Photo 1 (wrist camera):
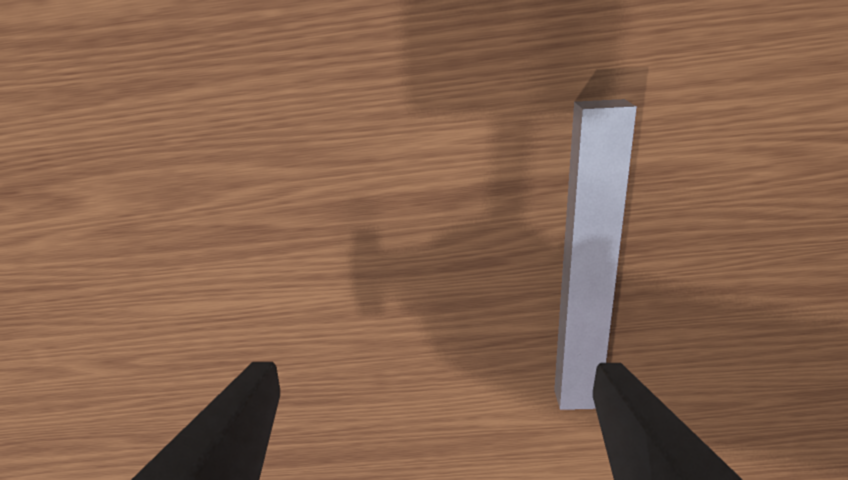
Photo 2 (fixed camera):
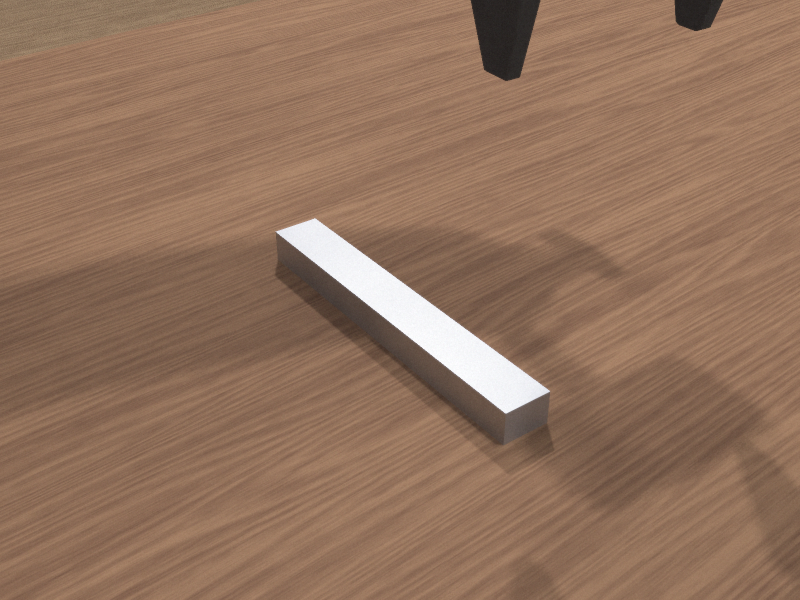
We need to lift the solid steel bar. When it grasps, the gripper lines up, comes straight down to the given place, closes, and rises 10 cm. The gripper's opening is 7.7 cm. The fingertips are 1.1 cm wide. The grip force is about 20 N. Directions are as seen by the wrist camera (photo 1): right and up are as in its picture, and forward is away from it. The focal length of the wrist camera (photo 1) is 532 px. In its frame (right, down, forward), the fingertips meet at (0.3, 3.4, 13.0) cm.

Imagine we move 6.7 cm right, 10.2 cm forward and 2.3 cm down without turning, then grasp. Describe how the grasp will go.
The fingers miss it, and close on air.

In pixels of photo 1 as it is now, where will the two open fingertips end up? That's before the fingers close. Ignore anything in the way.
(496, 369) and (674, 369)

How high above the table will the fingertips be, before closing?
1.8 cm

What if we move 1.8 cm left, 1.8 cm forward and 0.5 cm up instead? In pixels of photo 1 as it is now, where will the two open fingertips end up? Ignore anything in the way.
(230, 344) and (507, 345)

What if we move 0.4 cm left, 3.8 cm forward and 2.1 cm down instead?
(299, 414) and (544, 415)

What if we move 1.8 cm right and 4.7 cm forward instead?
(369, 341) and (602, 342)

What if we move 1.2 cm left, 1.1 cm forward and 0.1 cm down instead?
(244, 370) and (536, 371)

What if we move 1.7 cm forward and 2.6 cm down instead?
(294, 454) and (575, 456)

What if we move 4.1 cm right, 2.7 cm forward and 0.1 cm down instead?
(442, 356) and (705, 357)

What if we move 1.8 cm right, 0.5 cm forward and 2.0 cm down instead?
(353, 451) and (659, 453)
